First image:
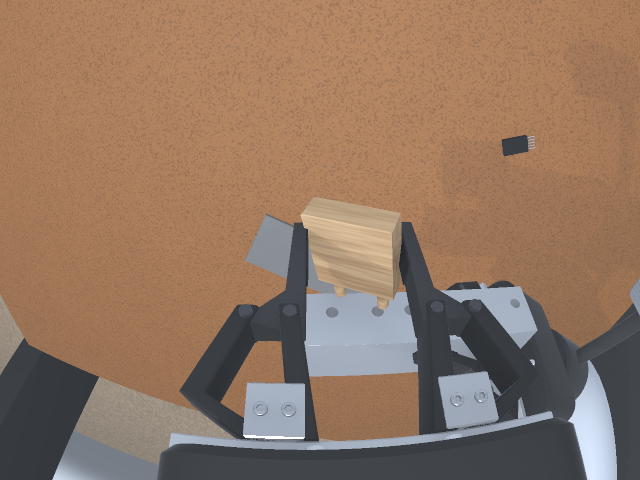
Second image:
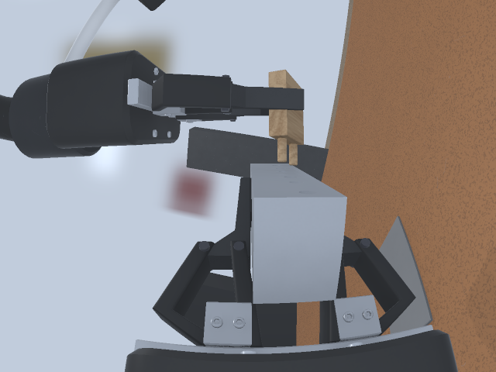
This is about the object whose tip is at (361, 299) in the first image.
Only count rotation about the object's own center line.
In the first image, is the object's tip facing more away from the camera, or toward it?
Away
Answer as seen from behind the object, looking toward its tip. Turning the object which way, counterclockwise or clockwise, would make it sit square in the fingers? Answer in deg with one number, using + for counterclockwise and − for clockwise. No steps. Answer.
27
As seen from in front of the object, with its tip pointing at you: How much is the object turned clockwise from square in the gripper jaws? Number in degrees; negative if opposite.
-27
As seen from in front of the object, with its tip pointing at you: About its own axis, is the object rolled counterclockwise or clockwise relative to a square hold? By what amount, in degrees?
27 deg counterclockwise
